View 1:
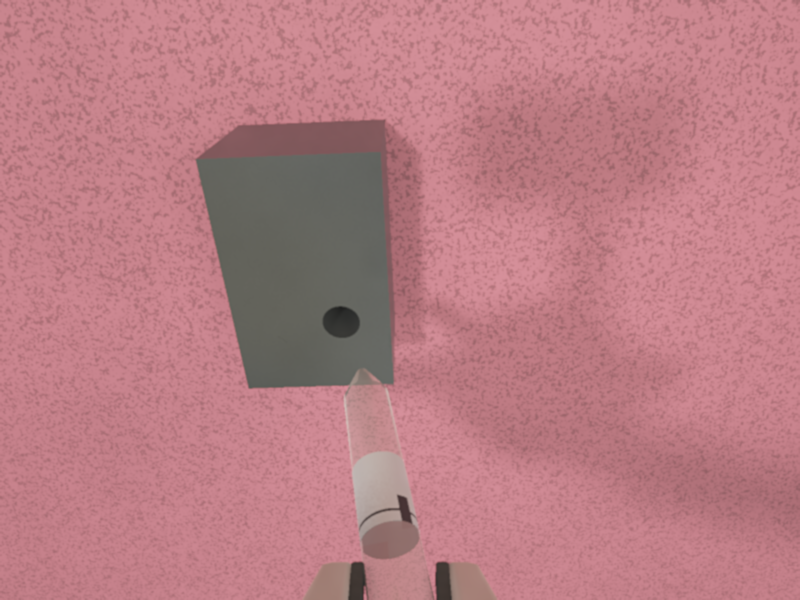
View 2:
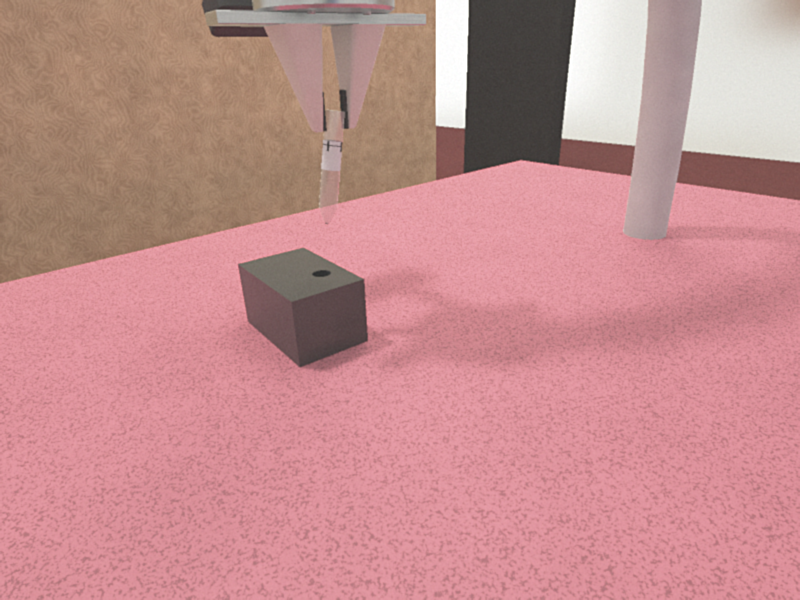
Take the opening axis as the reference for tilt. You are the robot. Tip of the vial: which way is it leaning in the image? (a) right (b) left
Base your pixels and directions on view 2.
b
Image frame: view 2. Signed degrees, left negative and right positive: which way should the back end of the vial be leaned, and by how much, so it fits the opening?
-9°
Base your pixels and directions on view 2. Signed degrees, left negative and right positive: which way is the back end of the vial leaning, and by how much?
+9°
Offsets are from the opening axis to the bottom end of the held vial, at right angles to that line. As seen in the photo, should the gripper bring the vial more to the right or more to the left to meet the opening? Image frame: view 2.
It should bring it more to the left.
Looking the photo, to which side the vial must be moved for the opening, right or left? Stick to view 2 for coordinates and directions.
Left
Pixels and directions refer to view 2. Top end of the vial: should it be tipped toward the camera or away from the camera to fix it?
toward
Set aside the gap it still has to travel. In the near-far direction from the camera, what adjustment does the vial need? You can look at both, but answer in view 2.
Move it nearer the camera.
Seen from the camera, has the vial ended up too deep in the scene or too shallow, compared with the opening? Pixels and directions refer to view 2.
Too deep
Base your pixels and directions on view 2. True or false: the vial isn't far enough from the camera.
False
